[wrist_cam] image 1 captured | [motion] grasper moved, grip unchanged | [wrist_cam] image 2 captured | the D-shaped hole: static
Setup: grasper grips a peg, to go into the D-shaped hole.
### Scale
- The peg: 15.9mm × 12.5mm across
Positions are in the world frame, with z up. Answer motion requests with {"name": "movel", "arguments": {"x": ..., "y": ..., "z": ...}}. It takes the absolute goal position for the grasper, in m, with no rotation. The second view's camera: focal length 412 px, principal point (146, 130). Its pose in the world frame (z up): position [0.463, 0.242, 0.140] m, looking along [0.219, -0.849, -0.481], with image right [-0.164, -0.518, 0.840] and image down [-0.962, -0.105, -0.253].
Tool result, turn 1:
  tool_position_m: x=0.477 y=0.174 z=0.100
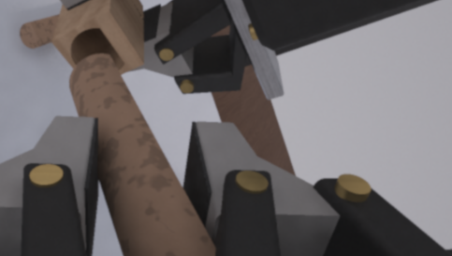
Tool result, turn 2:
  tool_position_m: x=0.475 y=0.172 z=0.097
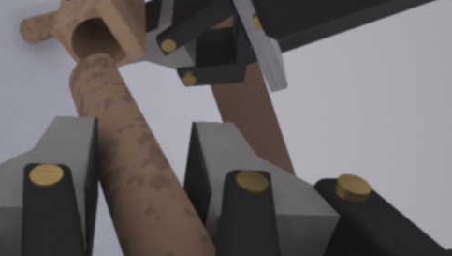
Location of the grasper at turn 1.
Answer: x=0.477 y=0.174 z=0.100
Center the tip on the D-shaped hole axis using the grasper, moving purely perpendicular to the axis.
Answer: {"name": "movel", "arguments": {"x": 0.477, "y": 0.174, "z": 0.098}}
